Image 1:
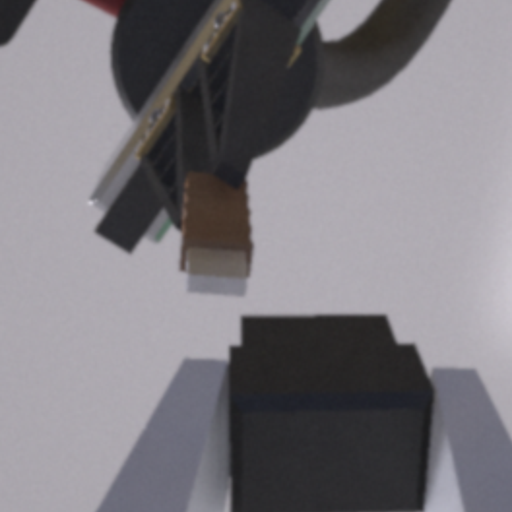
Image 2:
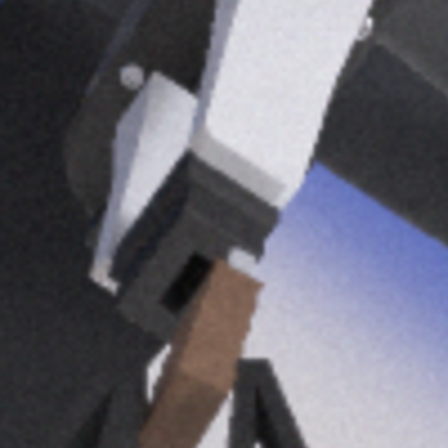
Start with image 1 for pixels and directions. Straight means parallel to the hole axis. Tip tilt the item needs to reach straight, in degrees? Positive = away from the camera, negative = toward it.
-5°
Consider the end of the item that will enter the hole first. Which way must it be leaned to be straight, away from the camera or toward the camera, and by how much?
Toward the camera, 5°
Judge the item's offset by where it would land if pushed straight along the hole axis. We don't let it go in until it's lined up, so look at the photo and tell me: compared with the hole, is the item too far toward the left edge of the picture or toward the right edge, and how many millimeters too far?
Toward the left edge, 12.9 mm
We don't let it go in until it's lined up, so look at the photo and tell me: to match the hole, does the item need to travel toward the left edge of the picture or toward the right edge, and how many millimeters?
Toward the right edge, 12.9 mm
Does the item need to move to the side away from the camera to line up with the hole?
Yes
